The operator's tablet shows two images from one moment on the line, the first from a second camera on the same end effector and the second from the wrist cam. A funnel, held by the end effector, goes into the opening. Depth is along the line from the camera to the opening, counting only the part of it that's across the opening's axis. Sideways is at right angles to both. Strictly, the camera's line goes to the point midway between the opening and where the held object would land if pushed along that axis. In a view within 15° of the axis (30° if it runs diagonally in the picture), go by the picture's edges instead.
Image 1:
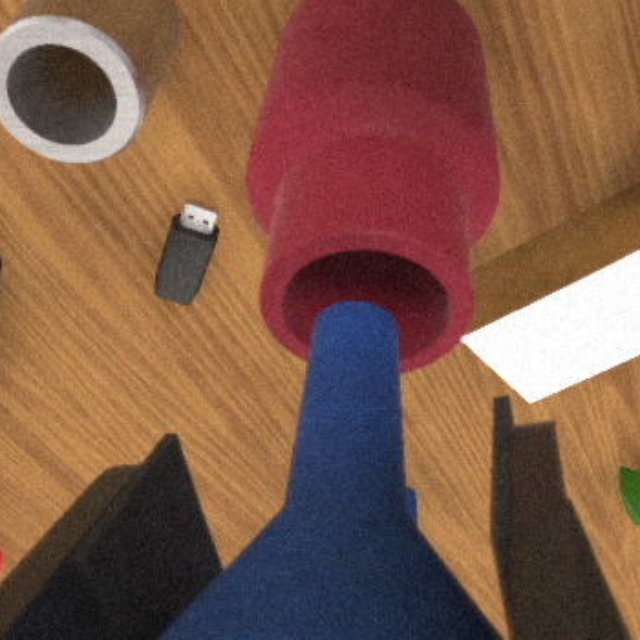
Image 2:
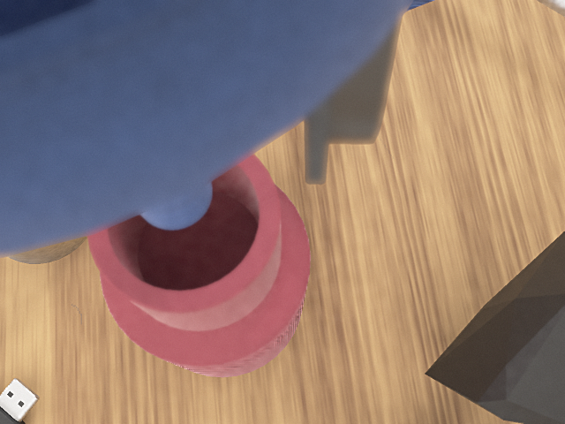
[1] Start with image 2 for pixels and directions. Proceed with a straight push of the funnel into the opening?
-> Yes. It's lined up and straight, so slide it straight in.
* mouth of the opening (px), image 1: (365, 311)
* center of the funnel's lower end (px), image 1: (355, 330)
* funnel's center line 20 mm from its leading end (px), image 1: (348, 455)
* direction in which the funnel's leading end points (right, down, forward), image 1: [-0.01, -0.64, 0.77]
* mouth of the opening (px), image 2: (183, 215)
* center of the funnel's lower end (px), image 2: (173, 193)
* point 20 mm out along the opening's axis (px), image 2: (156, 163)
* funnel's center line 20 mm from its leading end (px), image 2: (142, 131)
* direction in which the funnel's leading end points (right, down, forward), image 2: [0.01, 0.32, 0.95]
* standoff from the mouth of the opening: 4.9 mm
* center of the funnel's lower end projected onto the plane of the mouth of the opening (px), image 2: (179, 204)
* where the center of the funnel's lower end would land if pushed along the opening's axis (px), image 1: (357, 303)

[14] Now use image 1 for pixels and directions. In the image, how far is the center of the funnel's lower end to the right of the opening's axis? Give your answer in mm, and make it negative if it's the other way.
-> -1.2

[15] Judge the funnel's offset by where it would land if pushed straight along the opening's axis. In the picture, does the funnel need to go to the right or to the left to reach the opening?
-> It needs to go to the right.
